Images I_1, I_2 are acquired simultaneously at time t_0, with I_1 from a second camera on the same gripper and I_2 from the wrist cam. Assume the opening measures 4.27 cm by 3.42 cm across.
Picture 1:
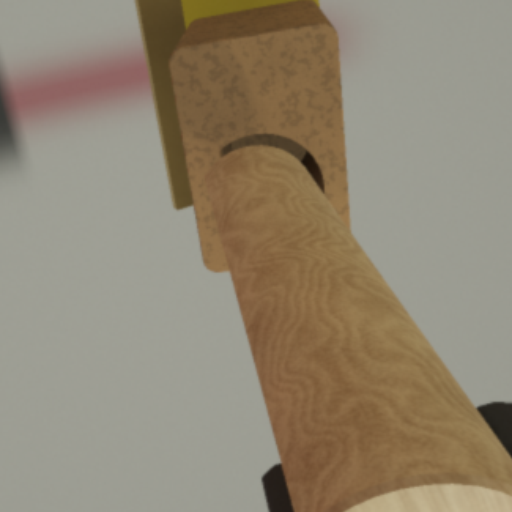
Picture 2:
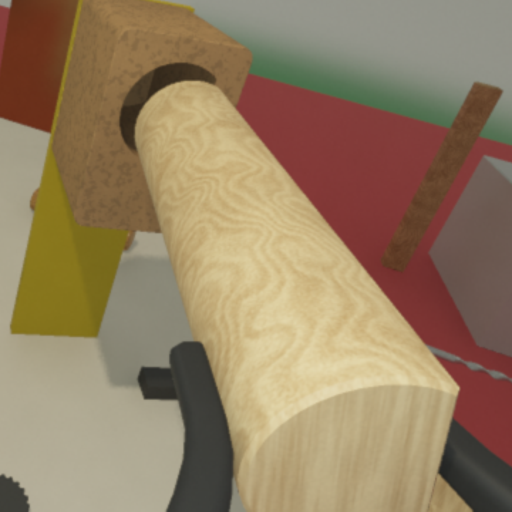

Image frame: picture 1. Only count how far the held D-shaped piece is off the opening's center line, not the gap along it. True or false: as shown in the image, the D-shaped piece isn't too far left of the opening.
False
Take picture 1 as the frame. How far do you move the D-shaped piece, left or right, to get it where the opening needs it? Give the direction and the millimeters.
2.6 mm right
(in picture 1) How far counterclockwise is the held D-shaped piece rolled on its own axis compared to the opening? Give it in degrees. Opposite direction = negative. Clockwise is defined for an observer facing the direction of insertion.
17
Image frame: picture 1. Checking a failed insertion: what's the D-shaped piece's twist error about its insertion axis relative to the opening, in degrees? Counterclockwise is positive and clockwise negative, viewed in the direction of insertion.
17°
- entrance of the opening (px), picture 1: (261, 192)
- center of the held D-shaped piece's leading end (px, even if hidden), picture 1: (254, 200)
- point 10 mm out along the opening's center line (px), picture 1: (262, 203)
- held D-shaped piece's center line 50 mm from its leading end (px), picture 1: (284, 269)
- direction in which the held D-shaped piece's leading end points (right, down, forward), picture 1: [0.00, -0.43, 0.90]
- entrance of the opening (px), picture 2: (173, 115)
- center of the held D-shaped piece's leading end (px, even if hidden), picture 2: (187, 130)
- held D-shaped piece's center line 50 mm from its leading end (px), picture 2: (219, 192)
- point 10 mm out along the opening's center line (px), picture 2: (181, 125)
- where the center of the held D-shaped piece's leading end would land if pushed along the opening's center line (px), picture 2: (177, 120)
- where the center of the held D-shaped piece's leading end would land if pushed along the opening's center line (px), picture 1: (254, 189)
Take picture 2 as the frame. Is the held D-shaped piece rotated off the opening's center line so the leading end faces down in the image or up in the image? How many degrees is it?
down, 2°
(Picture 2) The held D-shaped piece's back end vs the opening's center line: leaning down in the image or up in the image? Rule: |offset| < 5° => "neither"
neither
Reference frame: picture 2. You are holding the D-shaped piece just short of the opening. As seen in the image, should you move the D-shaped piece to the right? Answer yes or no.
No
